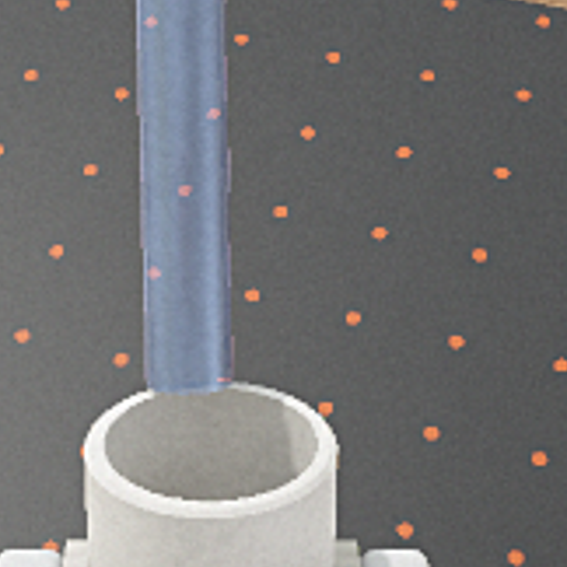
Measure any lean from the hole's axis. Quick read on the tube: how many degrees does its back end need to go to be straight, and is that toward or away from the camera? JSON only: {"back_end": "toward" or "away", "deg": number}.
{"back_end": "toward", "deg": 15}
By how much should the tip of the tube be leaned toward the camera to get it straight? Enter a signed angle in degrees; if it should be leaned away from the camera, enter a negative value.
-15°
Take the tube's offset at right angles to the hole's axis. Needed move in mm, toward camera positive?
6.2 mm
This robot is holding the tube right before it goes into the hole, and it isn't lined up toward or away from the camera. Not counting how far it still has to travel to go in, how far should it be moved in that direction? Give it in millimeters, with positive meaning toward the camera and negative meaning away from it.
+6.2 mm
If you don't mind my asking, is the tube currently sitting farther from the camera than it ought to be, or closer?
farther
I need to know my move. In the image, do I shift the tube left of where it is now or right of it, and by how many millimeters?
Right of it, 1.4 mm
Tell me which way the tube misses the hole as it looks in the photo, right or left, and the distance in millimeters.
Left, 1.4 millimeters
